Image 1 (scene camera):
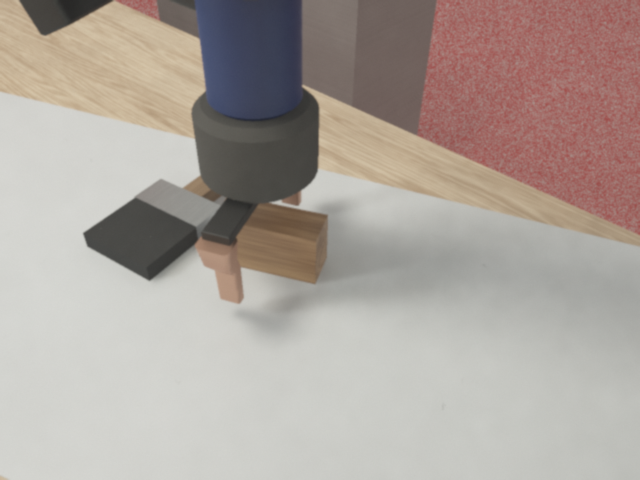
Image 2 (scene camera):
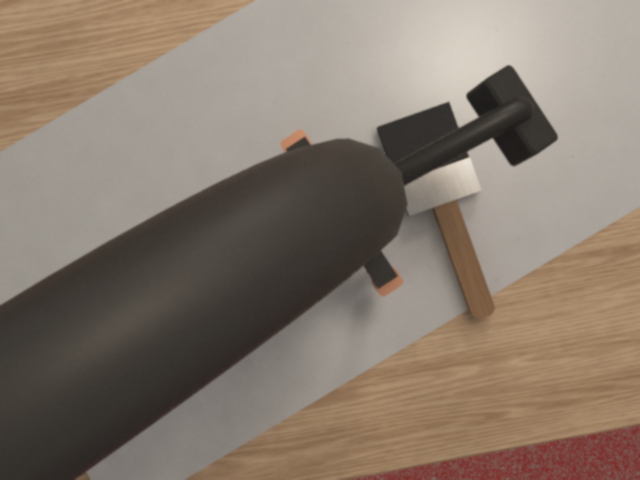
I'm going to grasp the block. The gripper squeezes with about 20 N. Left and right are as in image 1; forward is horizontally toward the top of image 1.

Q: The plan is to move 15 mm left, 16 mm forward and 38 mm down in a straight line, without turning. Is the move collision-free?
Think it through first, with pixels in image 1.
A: Path of the gripper's tip: [264, 245] to [247, 270]
Height above the table: 15 mm to -23 mm
After 18 mm, a finger hits the table at [274, 213].
Answer: No
